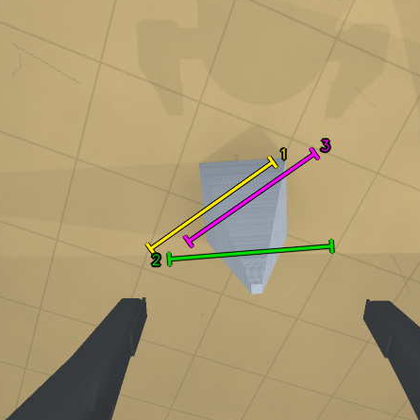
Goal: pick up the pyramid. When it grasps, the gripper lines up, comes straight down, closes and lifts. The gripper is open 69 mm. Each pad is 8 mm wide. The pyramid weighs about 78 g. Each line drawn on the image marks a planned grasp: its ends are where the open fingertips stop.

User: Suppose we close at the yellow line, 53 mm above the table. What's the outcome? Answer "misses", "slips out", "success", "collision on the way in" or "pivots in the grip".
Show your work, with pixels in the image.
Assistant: Open fingertips: (150, 248) and (272, 162)
Way in: clear.
Between the pads: nothing. They close 4 mm to the side of it.
Answer: misses
